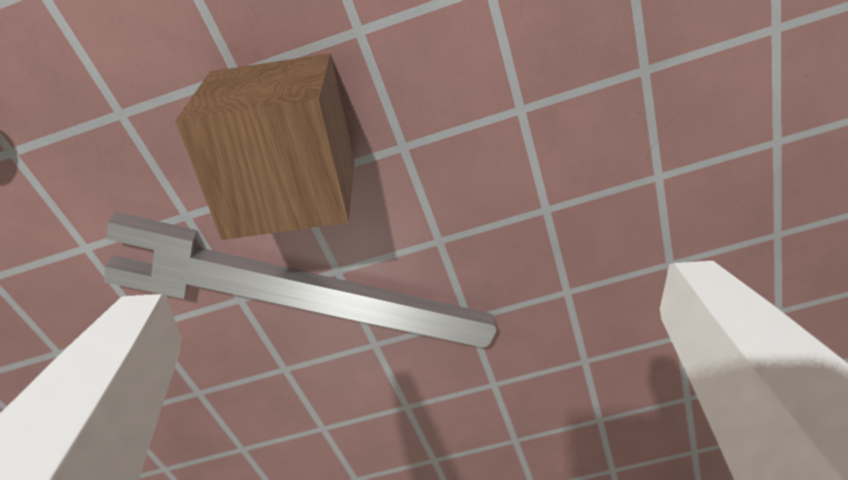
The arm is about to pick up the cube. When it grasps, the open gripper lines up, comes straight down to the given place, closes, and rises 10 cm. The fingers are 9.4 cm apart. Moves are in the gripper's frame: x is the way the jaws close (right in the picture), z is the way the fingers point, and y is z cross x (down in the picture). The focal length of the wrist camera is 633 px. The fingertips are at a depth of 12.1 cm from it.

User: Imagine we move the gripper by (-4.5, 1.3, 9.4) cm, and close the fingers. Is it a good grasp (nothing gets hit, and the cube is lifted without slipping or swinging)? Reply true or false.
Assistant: true

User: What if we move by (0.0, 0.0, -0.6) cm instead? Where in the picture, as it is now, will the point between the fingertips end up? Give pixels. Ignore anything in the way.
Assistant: (421, 323)

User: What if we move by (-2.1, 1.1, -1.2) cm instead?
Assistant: (313, 397)
